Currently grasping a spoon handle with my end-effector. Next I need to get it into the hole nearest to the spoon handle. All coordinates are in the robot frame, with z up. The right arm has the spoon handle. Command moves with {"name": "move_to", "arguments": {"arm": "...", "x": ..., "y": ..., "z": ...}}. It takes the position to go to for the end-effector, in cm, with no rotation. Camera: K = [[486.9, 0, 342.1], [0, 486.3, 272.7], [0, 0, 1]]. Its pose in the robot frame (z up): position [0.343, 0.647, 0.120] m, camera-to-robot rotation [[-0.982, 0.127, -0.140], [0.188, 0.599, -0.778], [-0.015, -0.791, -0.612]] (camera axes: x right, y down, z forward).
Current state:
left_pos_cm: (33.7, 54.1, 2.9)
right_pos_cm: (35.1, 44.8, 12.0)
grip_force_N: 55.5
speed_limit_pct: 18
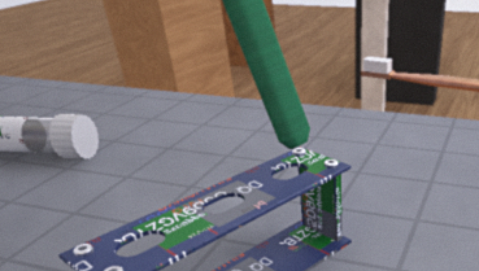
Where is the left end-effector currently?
(33.7, 54.1, 2.9)
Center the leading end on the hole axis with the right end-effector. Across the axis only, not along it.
{"name": "move_to", "arguments": {"arm": "right", "x": 35.5, "y": 45.1, "z": 12.0}}
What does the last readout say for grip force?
55.5 N
